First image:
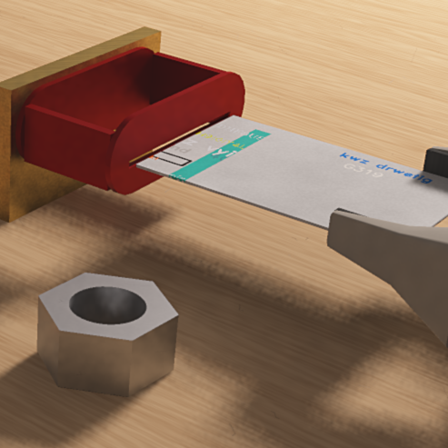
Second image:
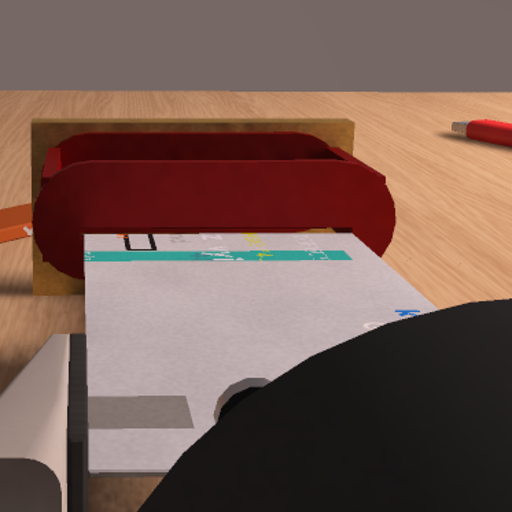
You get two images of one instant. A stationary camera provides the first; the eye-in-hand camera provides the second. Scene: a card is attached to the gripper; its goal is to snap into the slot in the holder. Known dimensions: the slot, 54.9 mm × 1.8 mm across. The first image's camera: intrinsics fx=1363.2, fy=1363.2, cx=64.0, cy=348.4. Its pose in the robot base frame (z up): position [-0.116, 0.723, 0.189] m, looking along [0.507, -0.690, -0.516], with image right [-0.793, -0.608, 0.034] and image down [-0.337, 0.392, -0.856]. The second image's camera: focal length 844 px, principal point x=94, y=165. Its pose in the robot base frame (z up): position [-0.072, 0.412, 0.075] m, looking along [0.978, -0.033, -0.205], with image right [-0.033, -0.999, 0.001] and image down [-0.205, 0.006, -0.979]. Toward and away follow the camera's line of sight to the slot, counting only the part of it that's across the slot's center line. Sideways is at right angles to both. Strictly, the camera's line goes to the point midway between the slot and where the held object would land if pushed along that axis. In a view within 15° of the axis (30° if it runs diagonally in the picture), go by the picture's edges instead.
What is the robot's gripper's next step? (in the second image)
It's lined up and straight, so push it straight in.
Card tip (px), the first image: x=186, y=139
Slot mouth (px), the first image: x=181, y=138
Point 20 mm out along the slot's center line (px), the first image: x=236, y=156
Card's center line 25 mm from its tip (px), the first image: x=255, y=161
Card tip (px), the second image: x=218, y=235
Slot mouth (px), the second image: x=216, y=233
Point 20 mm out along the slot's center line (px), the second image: x=233, y=264
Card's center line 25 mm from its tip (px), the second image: x=241, y=276
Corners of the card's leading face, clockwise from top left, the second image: x=91, y=233, x=344, y=232, x=344, y=237, x=91, y=238
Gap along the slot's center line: 2 mm
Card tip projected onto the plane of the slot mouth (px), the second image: x=216, y=233
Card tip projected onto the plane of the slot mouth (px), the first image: x=182, y=138
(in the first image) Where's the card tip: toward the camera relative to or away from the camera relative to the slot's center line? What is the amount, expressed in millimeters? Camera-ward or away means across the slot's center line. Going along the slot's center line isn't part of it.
0 mm
